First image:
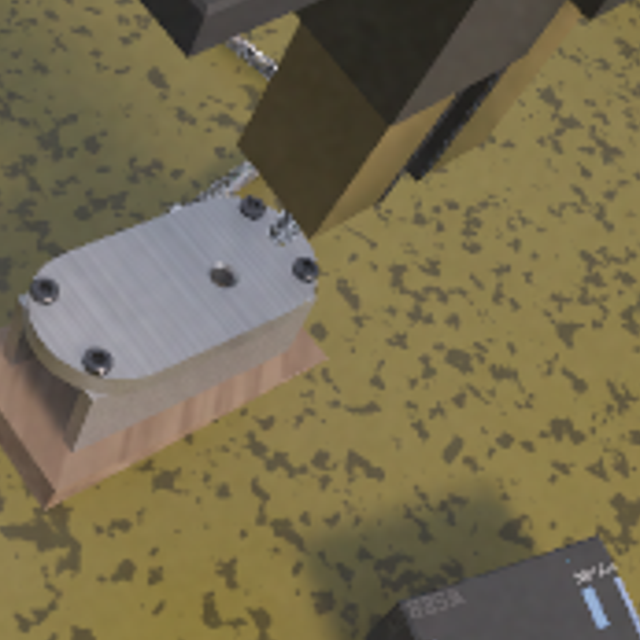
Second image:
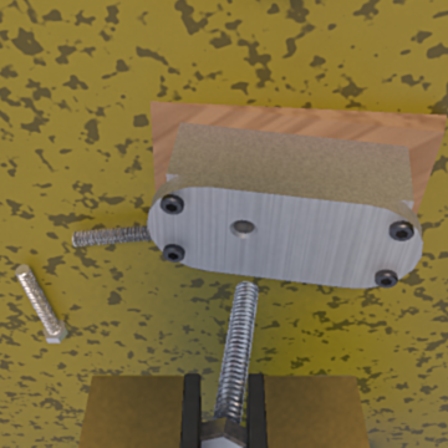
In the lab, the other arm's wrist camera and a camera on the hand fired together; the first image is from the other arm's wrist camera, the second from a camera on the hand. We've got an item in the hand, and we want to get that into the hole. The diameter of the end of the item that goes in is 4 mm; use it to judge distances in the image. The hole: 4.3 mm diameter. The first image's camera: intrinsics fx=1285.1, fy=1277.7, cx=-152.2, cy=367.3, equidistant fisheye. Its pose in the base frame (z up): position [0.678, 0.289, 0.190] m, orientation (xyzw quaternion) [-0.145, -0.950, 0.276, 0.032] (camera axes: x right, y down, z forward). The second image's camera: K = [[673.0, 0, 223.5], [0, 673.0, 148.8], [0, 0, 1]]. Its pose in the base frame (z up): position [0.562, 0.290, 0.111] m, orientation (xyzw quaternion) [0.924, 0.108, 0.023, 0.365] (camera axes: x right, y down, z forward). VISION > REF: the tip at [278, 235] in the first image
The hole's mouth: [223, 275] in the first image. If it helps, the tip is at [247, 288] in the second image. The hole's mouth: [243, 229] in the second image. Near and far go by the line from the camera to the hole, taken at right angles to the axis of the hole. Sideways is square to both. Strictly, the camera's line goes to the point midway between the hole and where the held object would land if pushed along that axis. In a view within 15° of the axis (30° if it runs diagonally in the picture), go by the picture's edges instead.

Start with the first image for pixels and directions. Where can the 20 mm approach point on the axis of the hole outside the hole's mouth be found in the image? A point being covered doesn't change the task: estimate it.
[259, 195]

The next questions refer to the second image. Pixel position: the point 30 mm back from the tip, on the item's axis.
[223, 442]

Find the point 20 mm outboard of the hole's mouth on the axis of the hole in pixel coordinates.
[231, 313]

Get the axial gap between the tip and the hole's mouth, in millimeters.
20 mm

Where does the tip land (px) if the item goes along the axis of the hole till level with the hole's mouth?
[257, 204]

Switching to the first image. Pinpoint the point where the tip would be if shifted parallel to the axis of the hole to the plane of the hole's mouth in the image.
[240, 313]

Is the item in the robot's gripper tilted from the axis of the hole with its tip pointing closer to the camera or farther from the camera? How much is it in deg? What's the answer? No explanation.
farther, 5.4°

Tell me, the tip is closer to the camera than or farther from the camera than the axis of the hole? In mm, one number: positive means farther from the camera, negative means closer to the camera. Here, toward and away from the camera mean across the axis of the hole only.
-6

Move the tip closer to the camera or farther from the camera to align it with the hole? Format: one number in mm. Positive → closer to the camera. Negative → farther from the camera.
-6
